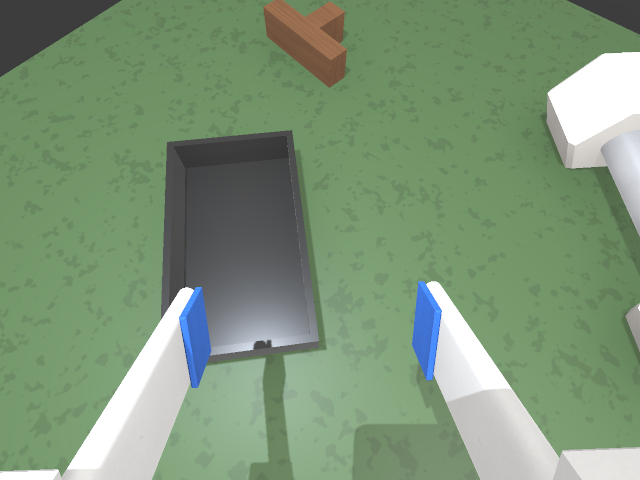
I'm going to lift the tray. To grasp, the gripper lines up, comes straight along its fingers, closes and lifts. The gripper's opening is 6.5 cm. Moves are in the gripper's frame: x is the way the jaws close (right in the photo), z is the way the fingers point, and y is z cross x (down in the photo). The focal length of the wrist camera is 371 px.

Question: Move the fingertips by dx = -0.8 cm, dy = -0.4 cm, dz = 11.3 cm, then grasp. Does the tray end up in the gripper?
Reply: Yes

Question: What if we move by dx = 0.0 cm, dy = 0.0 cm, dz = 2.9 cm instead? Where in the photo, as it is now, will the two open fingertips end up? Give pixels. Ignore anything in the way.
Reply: [226, 276] and [394, 272]

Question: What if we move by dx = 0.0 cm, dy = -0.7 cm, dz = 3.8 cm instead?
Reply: [228, 251] and [390, 247]

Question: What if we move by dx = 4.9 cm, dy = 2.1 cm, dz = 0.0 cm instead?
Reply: [363, 366] and [553, 361]

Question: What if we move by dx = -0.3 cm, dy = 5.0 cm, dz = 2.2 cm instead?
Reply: [228, 392] and [383, 387]
